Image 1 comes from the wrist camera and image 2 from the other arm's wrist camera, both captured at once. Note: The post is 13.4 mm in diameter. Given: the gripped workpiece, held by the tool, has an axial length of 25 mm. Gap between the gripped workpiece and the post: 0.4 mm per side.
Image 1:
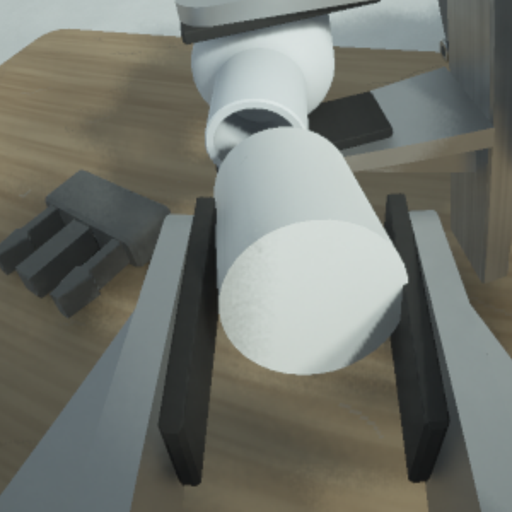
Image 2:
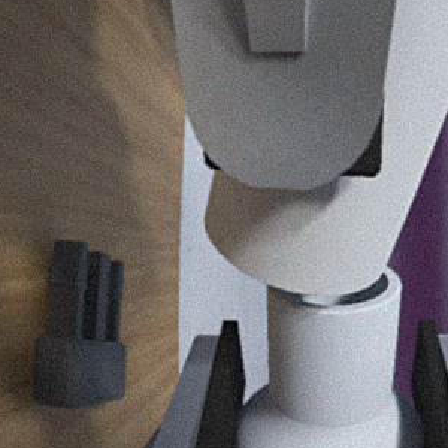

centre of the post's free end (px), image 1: (256, 143)
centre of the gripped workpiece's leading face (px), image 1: (283, 190)
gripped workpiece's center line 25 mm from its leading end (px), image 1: (315, 301)
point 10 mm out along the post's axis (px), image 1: (251, 193)
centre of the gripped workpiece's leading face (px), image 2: (295, 237)
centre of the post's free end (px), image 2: (333, 279)
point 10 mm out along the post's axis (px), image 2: (336, 183)
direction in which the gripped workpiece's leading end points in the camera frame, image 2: [-0.28, 0.88, 0.40]
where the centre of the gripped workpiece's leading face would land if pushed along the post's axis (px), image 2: (295, 292)
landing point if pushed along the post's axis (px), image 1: (283, 163)

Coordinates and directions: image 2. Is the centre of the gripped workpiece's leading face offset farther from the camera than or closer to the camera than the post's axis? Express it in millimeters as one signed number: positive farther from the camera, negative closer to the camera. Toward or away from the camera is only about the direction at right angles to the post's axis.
-3.0

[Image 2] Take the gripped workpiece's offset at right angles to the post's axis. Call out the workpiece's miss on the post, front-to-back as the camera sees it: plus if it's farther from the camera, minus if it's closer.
-3.0 mm

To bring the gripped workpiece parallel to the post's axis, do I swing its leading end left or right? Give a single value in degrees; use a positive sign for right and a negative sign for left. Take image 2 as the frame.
+14.7

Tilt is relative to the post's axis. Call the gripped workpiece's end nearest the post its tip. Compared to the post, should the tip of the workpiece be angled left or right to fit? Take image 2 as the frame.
Right.

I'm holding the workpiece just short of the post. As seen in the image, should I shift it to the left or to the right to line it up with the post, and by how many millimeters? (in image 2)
To the right, 3.7 mm

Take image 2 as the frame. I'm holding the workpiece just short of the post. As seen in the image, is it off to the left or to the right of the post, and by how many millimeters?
To the left, 3.7 mm

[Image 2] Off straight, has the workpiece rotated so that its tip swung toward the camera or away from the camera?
Away from the camera

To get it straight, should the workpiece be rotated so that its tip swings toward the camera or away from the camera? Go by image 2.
Toward the camera

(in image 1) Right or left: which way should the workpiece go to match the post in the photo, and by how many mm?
Left, 3.7 mm

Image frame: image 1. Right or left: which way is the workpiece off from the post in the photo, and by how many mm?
Right, 3.7 mm
